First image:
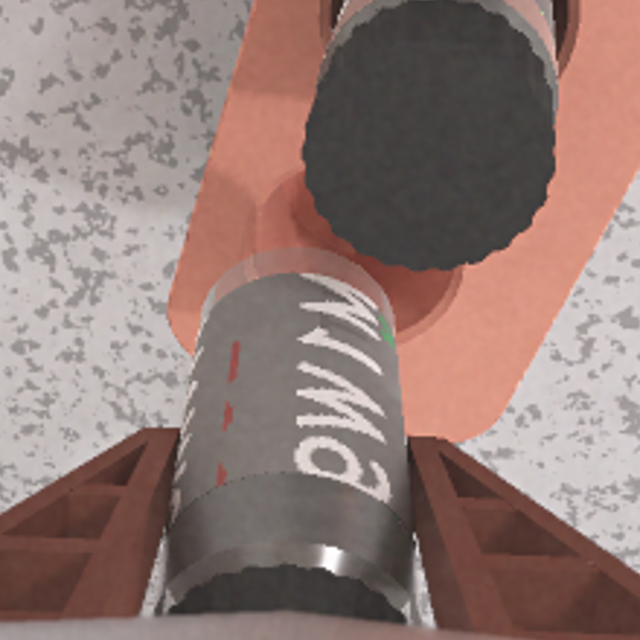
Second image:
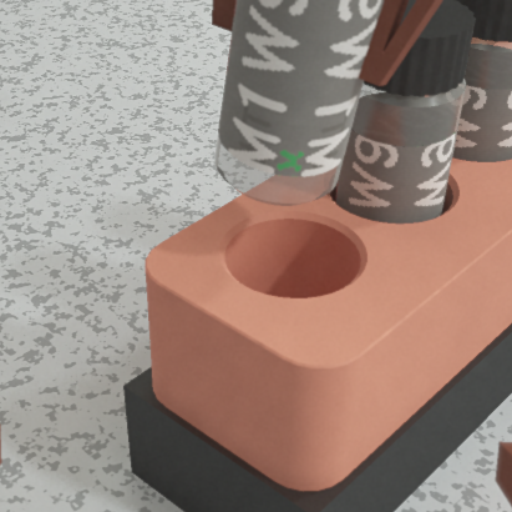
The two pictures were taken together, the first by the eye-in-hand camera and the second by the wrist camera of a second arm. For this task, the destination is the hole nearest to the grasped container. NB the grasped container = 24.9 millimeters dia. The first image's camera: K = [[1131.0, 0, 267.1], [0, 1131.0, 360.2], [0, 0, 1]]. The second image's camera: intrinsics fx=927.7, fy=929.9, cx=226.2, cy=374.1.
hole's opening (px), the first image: [351, 259]
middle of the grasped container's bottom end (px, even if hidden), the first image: [297, 323]
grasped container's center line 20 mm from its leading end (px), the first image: [294, 419]
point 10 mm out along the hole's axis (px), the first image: [342, 296]
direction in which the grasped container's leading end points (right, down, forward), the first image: [0.04, -0.58, 0.81]
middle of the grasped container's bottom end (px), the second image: [274, 174]
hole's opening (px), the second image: [292, 252]
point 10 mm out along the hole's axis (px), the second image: [295, 211]
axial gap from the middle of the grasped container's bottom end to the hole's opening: 17.4 mm
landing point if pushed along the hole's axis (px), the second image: [271, 246]
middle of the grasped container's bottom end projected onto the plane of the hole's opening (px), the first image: [316, 256]
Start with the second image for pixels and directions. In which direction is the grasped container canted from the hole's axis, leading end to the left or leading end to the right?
left
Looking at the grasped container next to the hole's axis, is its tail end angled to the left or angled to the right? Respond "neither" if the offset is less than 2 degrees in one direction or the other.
right
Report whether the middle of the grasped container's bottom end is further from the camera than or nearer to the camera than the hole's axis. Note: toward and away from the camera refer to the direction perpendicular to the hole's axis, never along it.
further
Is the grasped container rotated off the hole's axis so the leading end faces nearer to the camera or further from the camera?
further
